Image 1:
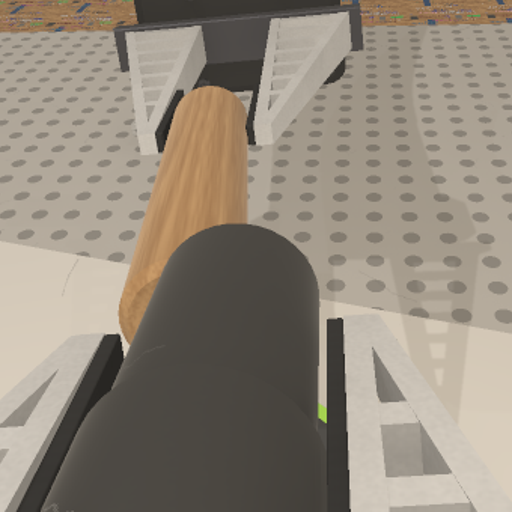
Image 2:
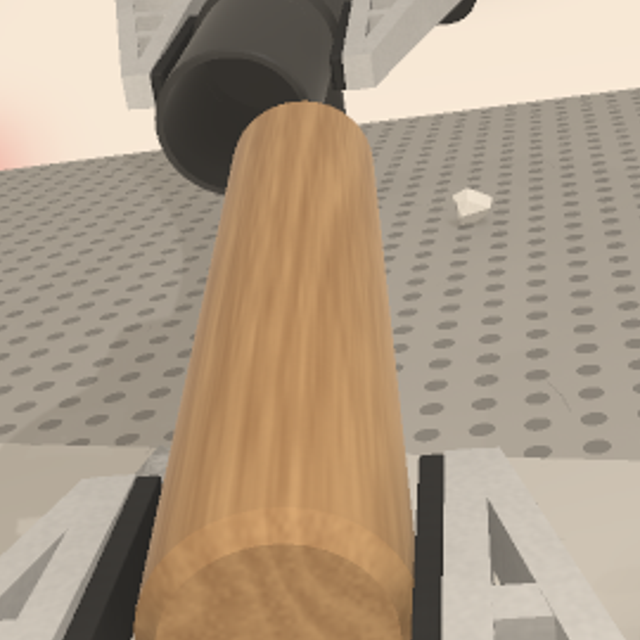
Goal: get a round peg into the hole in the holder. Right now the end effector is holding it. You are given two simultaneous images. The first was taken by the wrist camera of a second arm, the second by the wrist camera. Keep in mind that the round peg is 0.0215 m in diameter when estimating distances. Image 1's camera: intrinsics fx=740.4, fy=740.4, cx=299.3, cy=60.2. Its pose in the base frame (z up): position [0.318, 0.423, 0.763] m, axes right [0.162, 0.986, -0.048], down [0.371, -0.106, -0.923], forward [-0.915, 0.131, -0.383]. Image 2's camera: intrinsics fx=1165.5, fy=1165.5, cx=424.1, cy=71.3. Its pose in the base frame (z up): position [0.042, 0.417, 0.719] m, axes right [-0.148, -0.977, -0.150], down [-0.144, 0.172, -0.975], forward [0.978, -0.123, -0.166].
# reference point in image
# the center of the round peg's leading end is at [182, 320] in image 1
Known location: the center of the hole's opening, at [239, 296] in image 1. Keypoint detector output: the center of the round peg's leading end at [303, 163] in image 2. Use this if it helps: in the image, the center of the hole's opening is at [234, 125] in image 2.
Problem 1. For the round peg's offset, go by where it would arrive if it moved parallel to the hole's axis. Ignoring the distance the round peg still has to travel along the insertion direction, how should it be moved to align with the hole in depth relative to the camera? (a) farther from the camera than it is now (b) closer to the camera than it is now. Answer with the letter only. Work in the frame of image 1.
b
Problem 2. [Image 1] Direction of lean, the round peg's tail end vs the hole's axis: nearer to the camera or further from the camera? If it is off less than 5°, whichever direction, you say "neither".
neither
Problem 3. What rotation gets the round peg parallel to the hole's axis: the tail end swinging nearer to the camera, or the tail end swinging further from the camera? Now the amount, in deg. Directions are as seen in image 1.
further, 1°
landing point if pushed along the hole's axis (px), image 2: [306, 153]
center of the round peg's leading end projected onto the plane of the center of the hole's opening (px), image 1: [178, 334]
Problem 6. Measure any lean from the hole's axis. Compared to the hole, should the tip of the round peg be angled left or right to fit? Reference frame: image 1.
Left.
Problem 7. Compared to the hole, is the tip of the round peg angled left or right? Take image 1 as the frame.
Right.
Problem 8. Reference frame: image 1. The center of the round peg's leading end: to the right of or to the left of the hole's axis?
left
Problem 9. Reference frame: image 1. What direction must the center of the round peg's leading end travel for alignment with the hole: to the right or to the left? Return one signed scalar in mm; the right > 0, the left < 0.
7.7
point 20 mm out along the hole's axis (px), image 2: [211, 180]
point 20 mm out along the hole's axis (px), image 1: [251, 239]
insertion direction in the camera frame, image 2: [0.01, -0.34, 0.94]
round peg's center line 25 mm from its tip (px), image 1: [193, 245]
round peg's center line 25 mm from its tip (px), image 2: [300, 230]
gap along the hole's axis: 3.9 mm
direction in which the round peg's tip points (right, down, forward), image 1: [0.07, 0.26, -0.96]
